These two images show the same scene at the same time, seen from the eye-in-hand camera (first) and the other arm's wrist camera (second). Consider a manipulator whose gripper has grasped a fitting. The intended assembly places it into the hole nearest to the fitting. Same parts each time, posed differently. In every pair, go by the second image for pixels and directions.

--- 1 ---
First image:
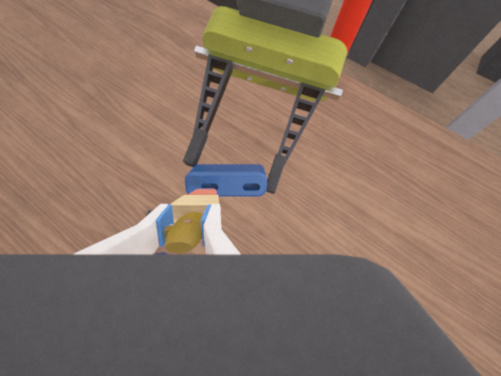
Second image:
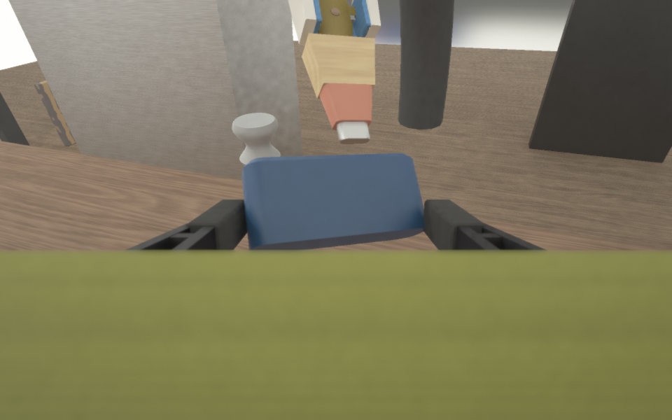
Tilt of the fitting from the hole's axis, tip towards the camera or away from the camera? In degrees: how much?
0°
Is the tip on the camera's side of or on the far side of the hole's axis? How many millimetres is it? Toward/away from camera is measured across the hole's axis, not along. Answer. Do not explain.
0 mm
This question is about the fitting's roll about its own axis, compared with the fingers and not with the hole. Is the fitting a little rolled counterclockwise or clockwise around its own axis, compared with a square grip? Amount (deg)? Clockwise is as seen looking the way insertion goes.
0°
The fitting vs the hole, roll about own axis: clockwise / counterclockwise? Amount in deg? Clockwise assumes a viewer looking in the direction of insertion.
0°
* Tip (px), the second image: x=354, y=141

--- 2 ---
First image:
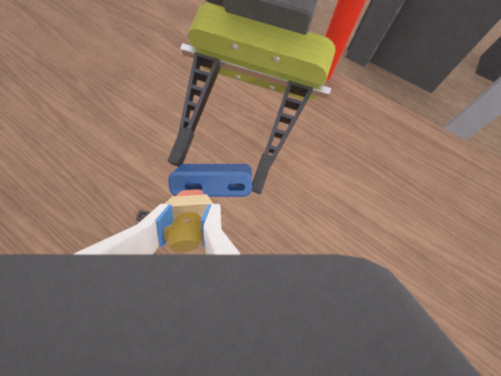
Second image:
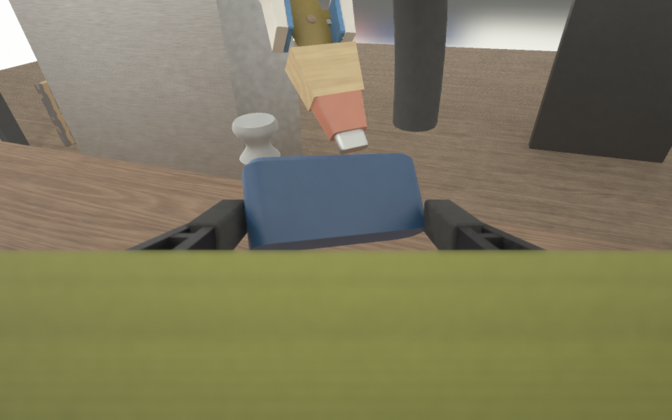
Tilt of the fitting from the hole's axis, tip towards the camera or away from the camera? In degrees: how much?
5° away
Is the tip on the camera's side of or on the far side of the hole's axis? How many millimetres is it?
2 mm to the far side
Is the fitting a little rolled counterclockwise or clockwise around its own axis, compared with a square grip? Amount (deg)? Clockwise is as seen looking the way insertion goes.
0°
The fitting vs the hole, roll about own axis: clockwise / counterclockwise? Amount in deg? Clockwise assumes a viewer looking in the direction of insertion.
0°
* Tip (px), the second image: x=354, y=149
